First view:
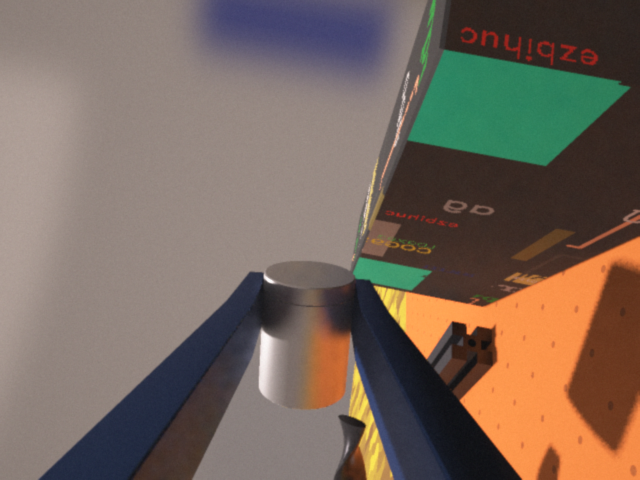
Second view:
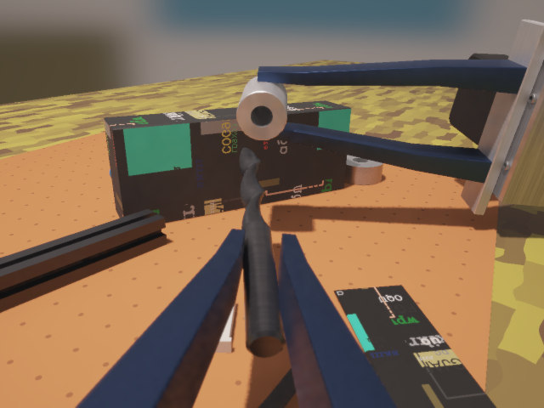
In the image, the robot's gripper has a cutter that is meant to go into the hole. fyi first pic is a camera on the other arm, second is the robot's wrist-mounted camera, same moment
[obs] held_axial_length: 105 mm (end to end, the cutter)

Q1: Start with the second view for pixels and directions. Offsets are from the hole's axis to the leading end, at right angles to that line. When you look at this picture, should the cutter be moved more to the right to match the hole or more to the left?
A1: right
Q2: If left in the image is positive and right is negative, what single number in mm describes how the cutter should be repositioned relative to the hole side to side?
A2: -1.9 mm
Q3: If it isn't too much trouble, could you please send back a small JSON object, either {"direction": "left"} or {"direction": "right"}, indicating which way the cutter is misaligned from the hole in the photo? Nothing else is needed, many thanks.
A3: {"direction": "left"}
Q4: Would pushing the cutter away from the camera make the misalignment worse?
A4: Yes
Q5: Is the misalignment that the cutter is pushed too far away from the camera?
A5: Yes
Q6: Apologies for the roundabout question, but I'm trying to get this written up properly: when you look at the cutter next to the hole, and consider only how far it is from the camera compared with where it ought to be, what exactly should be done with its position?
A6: Move it closer to the camera
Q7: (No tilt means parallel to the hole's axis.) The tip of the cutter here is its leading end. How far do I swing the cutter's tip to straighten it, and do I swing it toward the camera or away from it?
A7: 2.0°, away from the camera
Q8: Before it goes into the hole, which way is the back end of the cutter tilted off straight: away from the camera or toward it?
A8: The back end is tilted 2.0° away from the camera.
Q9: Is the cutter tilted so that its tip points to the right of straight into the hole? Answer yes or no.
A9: no
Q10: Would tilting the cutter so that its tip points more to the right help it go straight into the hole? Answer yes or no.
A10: yes
